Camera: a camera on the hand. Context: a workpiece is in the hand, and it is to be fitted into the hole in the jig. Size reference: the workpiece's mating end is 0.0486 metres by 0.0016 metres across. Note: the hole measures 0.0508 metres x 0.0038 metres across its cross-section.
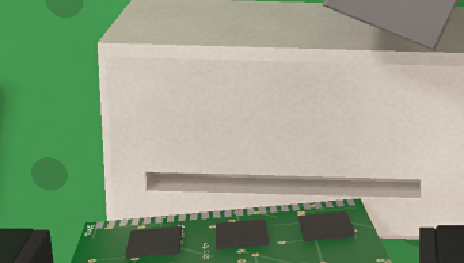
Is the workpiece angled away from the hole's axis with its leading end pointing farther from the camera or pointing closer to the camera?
farther

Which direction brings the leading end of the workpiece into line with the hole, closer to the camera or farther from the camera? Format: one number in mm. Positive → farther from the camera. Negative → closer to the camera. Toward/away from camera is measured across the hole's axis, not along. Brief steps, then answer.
Leading end at (226, 214), hole at (283, 185)
Gap along the axis ≈ 6.0 mm
Pushed straight in, it lands at (232, 196)
Its miss has a component of 23.6 px farther from the camera
Scale that way ≈ 4.83 px/mm
Offset = 23.6 / 4.83 = 4.9 mm
Answer: -4.9

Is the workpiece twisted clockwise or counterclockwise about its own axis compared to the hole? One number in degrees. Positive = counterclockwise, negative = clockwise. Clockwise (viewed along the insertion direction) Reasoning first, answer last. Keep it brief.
Across its leading end, its midline runs from (88, 226) to (357, 202)
Matched to the hole, that would run from (88, 221) to (357, 207)
So it's rolled about 2° counterclockwise
Answer: 2

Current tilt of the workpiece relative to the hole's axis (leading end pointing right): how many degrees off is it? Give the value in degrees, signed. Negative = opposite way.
-7

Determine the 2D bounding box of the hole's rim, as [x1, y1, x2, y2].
[145, 172, 421, 198]

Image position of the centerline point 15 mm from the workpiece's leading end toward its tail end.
(227, 242)

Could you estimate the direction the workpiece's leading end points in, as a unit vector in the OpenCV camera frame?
[-0.18, -0.04, 0.98]

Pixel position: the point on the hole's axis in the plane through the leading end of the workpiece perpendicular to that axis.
(279, 202)

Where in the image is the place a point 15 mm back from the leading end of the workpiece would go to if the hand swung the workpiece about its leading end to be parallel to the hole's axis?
(210, 262)
